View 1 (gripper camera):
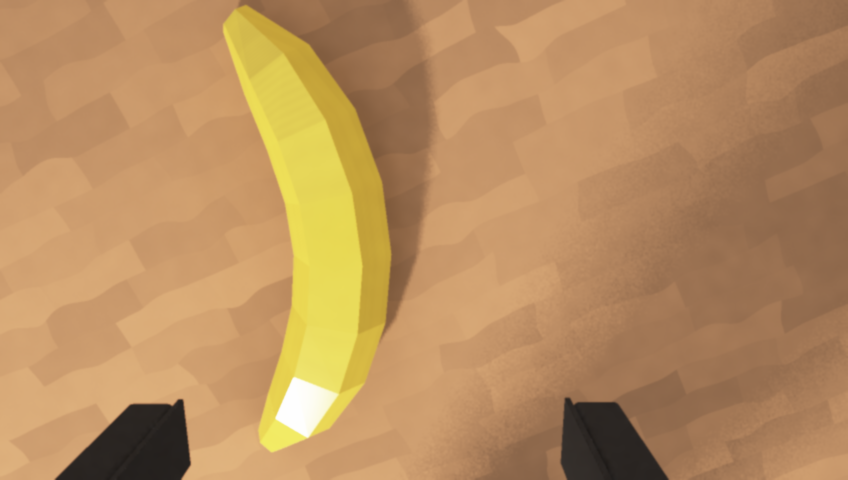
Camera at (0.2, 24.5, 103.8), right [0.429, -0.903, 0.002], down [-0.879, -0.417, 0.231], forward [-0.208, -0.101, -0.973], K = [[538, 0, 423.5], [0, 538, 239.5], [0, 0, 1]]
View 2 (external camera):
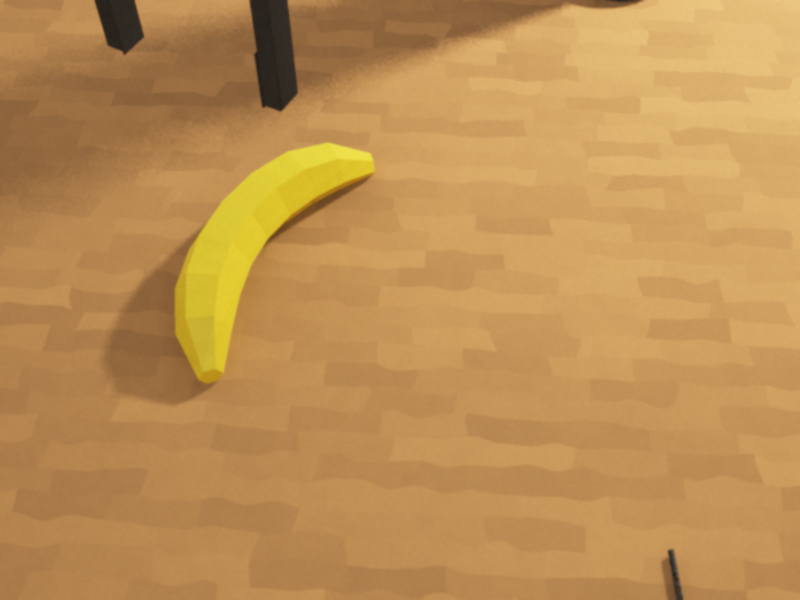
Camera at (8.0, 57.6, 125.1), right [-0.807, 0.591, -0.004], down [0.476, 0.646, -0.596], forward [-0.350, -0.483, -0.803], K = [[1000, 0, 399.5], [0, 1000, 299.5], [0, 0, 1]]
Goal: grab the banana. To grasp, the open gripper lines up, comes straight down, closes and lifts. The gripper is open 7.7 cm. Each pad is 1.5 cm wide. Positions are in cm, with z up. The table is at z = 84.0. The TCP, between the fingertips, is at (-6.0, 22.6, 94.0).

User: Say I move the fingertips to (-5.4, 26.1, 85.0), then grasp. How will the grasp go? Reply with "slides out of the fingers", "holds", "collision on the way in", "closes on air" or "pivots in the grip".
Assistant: holds

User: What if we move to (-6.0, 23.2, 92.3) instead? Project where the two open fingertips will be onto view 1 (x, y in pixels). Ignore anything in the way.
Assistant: (197, 383) and (525, 382)

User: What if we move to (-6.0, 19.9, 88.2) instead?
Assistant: (347, 359) and (591, 358)
